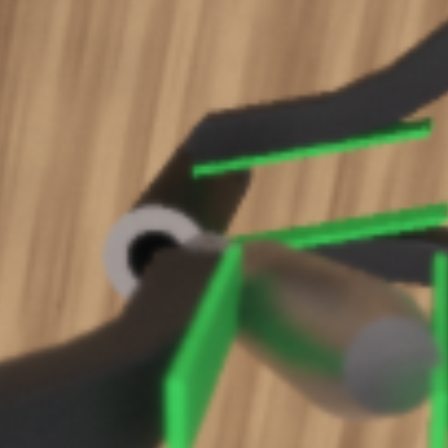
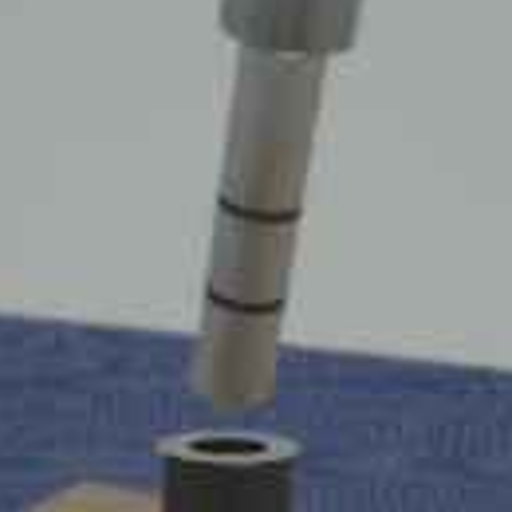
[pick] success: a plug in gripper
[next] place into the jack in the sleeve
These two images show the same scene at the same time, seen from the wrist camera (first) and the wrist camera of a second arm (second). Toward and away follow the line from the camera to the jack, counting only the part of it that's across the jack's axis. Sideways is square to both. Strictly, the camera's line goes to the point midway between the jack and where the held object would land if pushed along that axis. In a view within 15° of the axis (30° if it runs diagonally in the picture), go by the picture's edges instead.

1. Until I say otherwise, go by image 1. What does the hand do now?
Swing the plug's tail end 10.1 degrees to the left and 19.1 degrees further from the camera, pivoting on its tip. Move the plug 4.8 mm to the left and 4.6 mm further from the camera. Then push it straight in.

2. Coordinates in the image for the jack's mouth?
[156, 258]

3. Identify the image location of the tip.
[205, 261]

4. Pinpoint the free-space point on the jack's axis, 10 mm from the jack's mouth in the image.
[139, 286]

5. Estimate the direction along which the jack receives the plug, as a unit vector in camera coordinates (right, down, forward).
[0.03, -0.13, 0.99]

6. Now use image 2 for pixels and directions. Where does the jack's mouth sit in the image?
[228, 446]

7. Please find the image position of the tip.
[230, 394]

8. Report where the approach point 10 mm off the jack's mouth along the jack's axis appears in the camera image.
[231, 330]

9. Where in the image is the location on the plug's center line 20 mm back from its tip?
[266, 162]

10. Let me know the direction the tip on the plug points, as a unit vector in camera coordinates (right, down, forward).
[-0.15, 0.85, 0.51]

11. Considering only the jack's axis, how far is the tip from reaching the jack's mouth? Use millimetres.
5.8 mm

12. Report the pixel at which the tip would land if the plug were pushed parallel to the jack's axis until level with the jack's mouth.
[228, 464]

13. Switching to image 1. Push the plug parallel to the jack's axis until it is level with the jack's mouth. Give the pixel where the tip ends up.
[213, 246]
